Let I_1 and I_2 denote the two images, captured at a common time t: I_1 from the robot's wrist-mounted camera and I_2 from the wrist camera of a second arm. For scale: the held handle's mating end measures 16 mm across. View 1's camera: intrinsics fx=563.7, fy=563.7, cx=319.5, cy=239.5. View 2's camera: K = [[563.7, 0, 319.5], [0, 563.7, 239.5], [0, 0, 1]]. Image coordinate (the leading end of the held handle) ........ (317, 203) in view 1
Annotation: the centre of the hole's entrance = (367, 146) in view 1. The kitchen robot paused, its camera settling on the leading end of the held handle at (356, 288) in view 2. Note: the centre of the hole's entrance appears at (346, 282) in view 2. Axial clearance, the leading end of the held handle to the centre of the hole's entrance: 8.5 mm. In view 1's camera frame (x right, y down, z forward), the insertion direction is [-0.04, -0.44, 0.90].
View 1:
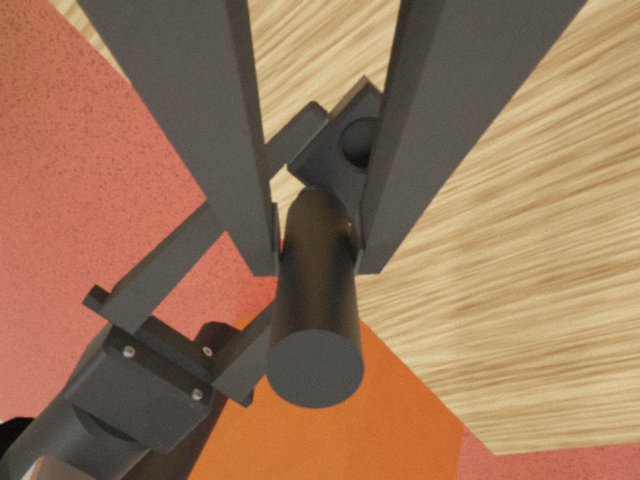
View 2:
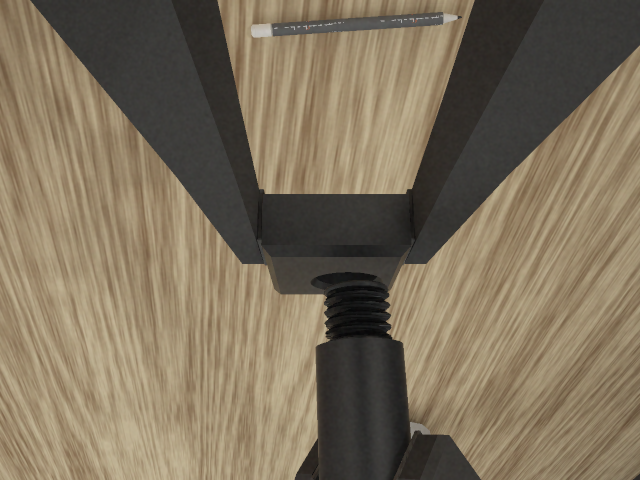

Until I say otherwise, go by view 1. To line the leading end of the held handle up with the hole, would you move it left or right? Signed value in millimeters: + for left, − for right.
-21.1

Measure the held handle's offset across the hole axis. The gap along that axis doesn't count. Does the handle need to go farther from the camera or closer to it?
Closer to the camera, by 13.6 mm.

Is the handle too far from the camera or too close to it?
Too far from the camera, by 13.6 mm.

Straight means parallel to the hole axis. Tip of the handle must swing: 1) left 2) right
1

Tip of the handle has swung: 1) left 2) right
2

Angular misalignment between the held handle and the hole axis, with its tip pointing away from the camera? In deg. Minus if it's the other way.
0.6

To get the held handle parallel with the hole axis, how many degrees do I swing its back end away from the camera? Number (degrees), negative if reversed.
0.6
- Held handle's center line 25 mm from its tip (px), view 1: (317, 234)
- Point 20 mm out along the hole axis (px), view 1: (374, 164)
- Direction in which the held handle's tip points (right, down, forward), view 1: [0.00, -0.43, 0.90]
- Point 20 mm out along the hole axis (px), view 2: (347, 352)
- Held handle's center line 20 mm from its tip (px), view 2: (360, 373)
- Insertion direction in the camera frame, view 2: [0.00, -0.94, 0.34]
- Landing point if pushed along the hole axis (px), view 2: (355, 255)
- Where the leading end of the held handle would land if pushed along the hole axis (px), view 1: (316, 194)

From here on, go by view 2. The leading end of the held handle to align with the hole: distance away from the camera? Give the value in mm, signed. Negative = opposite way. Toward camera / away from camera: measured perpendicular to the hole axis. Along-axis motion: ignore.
25.0
